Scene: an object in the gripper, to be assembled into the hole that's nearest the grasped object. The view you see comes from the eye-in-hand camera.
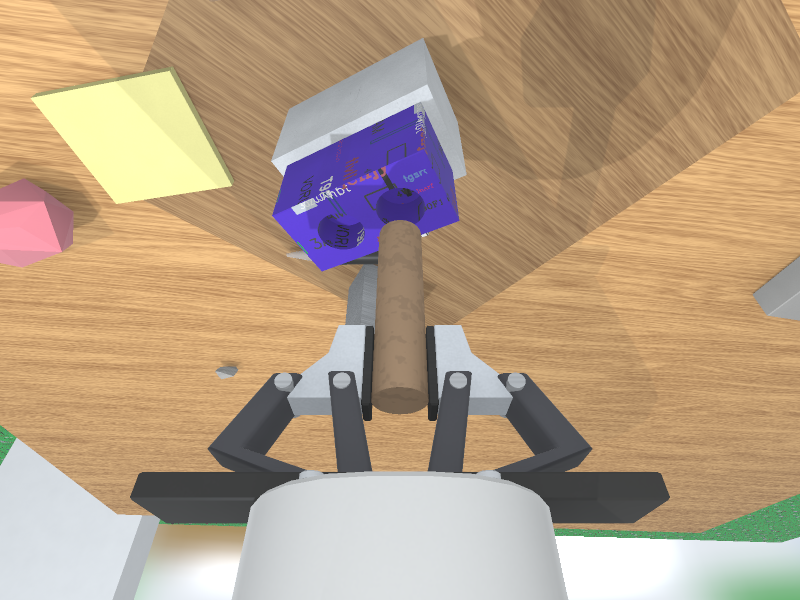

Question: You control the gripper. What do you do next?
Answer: It's lined up and straight, so slide it straight in.
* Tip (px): (400, 236)
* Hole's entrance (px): (400, 208)
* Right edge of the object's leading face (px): (421, 236)
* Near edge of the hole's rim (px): (400, 187)
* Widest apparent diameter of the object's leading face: 42 px
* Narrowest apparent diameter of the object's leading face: 32 px
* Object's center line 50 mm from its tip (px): (400, 349)
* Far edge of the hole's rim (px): (400, 227)
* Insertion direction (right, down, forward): [0.00, -0.76, 0.65]
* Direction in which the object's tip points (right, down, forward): [0.00, -0.76, 0.65]
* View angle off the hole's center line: 38°
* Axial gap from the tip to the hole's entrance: 15 mm
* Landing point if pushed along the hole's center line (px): (400, 210)
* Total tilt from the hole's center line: 0°
